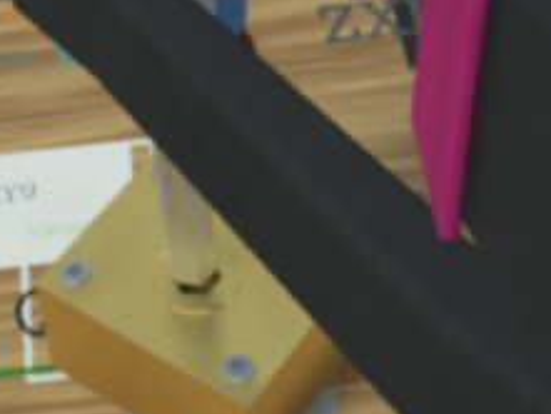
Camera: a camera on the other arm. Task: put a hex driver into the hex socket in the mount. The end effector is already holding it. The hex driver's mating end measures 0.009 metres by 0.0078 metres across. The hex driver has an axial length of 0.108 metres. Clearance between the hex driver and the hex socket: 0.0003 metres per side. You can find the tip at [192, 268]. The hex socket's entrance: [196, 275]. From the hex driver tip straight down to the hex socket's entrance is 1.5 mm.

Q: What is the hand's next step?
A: Turn the hex driver 7° counterclockwise, as seen from its top. Move the hex driver 0.7 mm right and 0.6 mm towards the camera. Then guide it straight in.
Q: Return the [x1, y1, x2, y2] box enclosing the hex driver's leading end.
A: [172, 253, 211, 284]
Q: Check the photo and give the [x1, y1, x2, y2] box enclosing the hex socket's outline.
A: [171, 256, 220, 294]
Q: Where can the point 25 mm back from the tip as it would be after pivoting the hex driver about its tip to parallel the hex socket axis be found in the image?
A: [185, 184]
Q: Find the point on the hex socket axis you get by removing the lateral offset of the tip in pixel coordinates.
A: [196, 271]
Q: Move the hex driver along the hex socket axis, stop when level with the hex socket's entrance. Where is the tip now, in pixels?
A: [192, 273]
